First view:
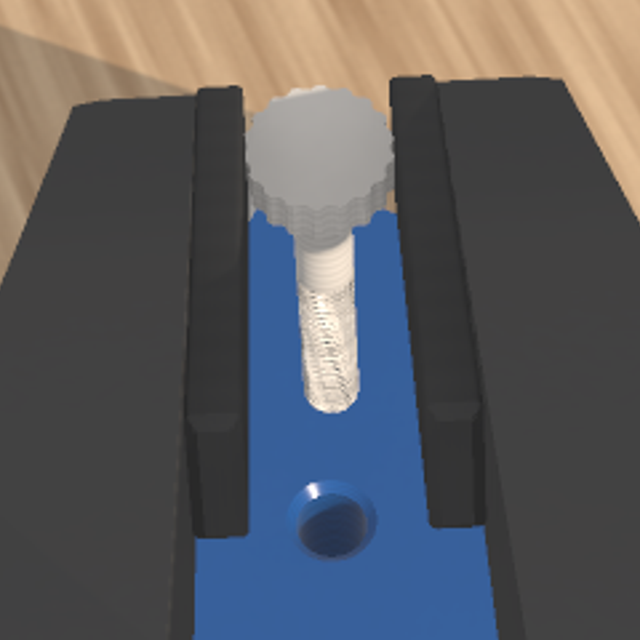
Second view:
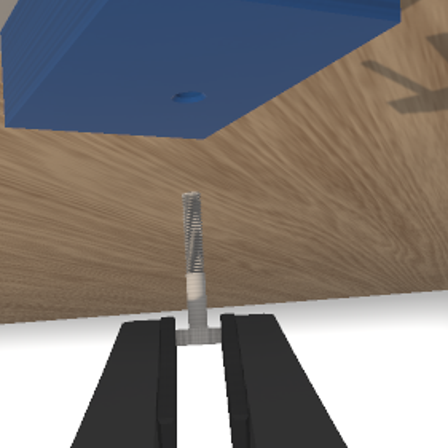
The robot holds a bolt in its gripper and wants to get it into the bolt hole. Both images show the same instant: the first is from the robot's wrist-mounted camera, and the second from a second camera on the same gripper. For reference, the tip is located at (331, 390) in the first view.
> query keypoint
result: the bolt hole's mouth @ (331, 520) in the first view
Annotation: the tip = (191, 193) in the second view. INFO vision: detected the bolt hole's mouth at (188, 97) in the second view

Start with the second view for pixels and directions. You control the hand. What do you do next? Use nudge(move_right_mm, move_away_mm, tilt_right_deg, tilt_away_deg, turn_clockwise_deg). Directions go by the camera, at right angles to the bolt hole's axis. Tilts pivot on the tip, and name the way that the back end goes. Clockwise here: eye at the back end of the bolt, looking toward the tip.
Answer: nudge(0.4, -0.4, 0, 0, 0)
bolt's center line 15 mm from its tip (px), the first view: (323, 240)
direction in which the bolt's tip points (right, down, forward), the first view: [0.09, 0.56, 0.83]
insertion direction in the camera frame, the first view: [0.09, 0.56, 0.83]
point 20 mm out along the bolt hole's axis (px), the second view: (195, 227)
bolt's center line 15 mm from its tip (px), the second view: (196, 291)
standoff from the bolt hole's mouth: 15 mm
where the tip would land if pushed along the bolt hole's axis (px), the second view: (186, 98)
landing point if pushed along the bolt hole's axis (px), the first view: (338, 514)
